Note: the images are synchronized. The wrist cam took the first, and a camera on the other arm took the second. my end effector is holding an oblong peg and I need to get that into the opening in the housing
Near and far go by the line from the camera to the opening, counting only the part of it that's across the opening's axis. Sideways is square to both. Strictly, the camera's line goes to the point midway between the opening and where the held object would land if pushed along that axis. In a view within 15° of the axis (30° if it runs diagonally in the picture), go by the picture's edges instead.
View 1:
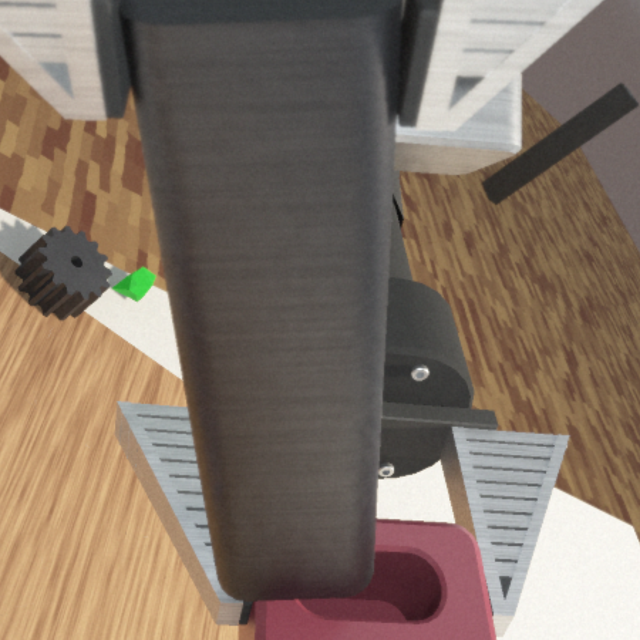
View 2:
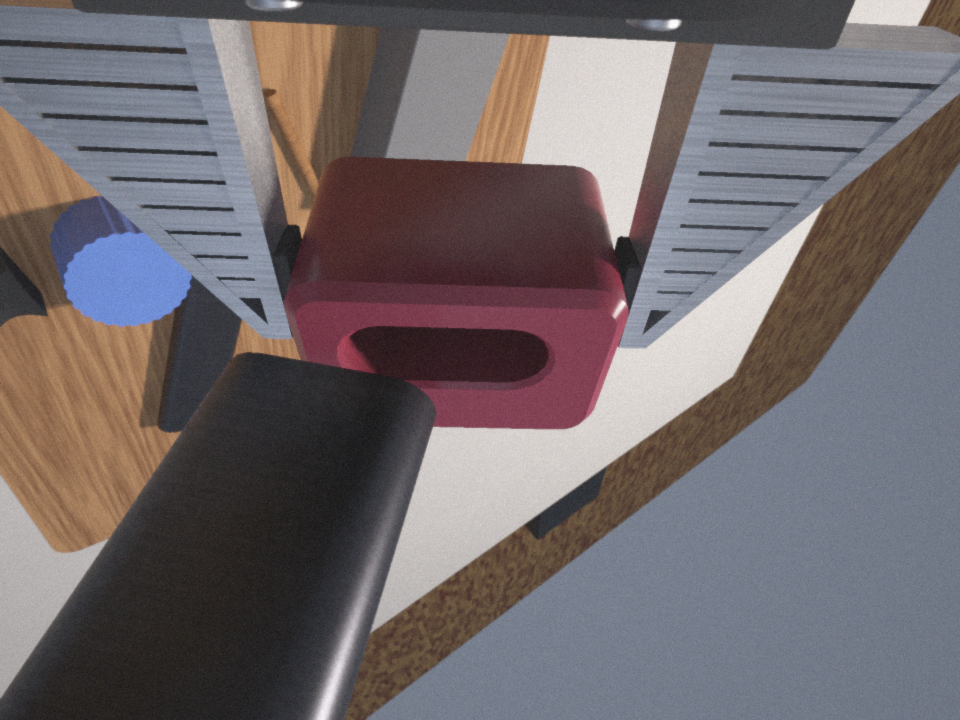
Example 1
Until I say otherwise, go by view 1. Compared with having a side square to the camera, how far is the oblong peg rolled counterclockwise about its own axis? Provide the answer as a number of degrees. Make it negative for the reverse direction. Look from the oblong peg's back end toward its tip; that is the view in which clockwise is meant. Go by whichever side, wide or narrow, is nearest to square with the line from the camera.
-2

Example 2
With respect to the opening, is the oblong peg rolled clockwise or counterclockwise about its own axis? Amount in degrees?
0°

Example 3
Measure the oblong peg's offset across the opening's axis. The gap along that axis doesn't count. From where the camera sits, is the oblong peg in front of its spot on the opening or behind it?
in front

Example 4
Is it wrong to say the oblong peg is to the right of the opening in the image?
Yes

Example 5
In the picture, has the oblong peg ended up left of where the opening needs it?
Yes

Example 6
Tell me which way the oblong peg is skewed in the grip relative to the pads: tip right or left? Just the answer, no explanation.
right

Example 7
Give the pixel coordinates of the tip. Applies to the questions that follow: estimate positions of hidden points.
(295, 565)

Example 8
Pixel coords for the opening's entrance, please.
(368, 581)

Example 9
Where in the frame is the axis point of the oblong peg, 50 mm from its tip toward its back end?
(286, 424)

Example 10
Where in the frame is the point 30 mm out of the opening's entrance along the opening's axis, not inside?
(402, 519)

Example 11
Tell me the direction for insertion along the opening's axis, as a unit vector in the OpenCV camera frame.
[-0.17, 0.76, 0.62]

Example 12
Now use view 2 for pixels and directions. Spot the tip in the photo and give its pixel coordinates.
(331, 394)

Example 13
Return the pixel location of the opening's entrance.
(446, 360)

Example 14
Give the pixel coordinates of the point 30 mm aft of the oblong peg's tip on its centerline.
(241, 580)

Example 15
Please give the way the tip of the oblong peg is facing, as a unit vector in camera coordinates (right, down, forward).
[0.19, -0.71, 0.68]

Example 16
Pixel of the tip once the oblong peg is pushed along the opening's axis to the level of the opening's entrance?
(338, 358)

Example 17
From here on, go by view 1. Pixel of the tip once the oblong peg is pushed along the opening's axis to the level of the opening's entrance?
(289, 579)
